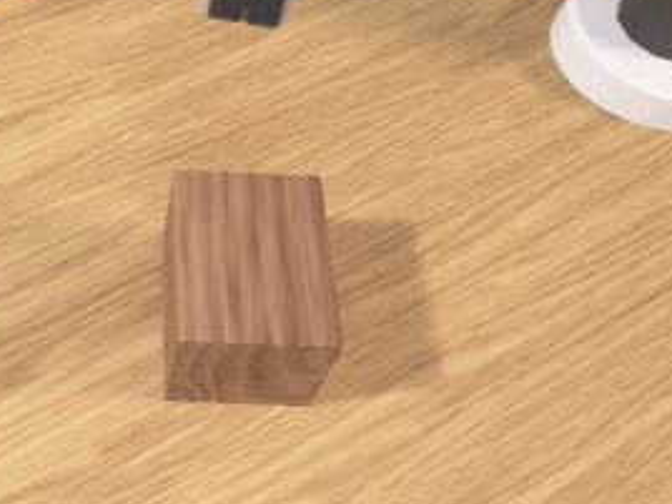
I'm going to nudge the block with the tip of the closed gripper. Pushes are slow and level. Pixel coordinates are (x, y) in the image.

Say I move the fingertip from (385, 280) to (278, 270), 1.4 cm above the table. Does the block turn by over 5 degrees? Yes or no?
Yes
